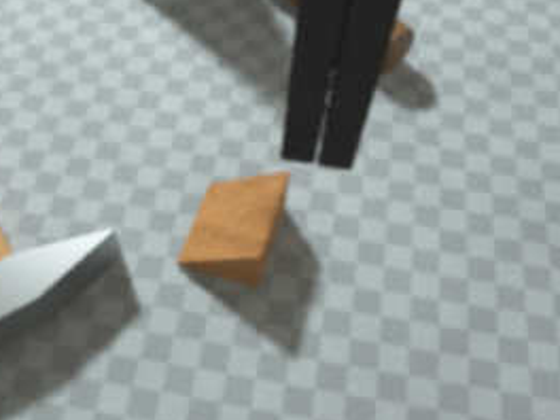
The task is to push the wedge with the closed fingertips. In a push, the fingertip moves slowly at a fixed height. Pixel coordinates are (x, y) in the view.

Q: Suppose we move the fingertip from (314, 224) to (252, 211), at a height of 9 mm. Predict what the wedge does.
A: It slides, and turns counterclockwise by about 15° (seen from above).
